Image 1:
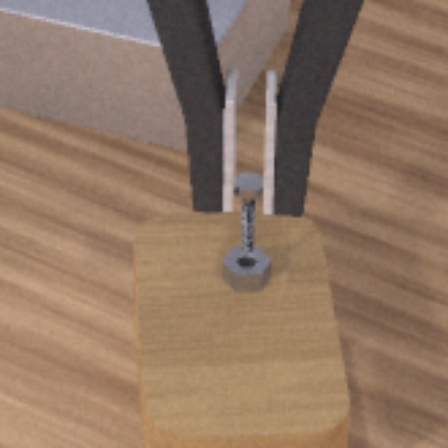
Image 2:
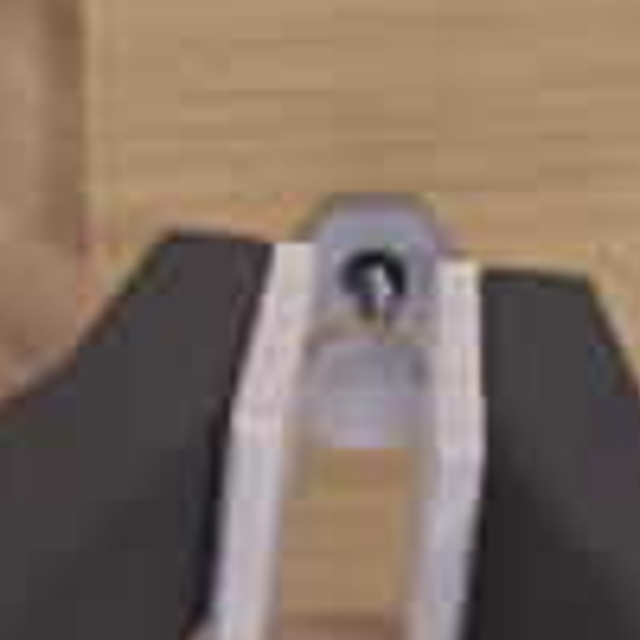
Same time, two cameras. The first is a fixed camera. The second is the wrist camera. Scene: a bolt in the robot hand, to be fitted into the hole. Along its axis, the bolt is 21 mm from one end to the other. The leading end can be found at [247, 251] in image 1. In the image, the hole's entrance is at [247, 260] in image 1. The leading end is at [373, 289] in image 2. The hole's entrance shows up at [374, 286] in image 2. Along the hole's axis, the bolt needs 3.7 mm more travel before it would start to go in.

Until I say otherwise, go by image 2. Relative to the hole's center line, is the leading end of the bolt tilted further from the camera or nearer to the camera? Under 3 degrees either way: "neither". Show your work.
If it were straight, the bolt would be seen about 15° from end-on
It's seen about 15° from end-on
Its rear end leans 15 - 15 = 0°
Answer: neither

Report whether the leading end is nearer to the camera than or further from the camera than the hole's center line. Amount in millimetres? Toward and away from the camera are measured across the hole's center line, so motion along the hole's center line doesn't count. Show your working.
Image 2: leading end at [373, 289], hole at [374, 286]
Image 1: leading end at [247, 251], hole at [247, 260]
Let g be the gap along the axis, d the offset away from image 2's camera, and s the offset to the right in image 2
s ≈ 0.0 mm
In image 2 it looks 0.2 mm out along the axis: 0.27 g + 0.96 d = 0.2
In image 1 it looks 2.3 mm out along the axis: 0.75 g + 0.66 d + 0.01 s = 2.3
Solving: g = 3.8 mm, d = -0.9 mm
Answer: nearer, 0.9 mm
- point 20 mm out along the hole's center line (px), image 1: [248, 196]
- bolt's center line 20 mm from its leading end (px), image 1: [249, 186]
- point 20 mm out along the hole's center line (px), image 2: [363, 377]
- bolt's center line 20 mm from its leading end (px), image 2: [362, 383]
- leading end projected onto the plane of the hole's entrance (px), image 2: [375, 274]
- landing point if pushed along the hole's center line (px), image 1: [247, 262]

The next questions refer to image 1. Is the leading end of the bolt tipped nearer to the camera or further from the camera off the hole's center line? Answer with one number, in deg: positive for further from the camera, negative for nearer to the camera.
0
